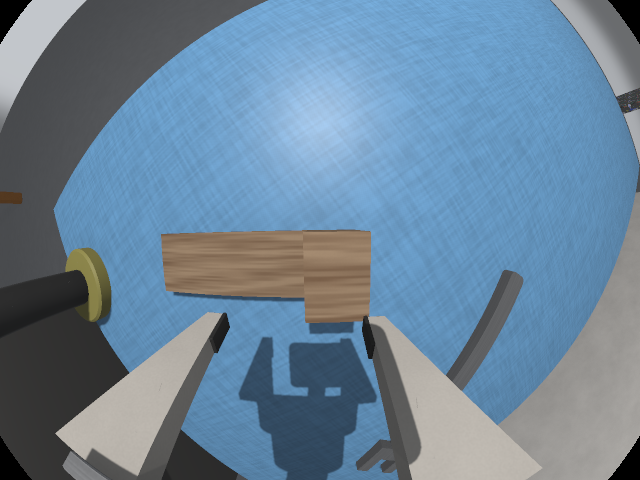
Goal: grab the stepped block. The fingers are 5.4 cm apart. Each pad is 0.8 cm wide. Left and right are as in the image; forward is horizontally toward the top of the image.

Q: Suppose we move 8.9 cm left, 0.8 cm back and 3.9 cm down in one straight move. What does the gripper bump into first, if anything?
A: Nothing

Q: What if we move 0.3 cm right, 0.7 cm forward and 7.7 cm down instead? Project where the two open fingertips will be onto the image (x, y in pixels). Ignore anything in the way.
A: (271, 269) and (347, 270)

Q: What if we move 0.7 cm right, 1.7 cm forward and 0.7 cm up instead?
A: (235, 283) and (387, 284)

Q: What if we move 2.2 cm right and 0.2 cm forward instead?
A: (280, 317) and (414, 314)

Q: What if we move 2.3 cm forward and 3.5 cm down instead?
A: (249, 254) and (351, 255)
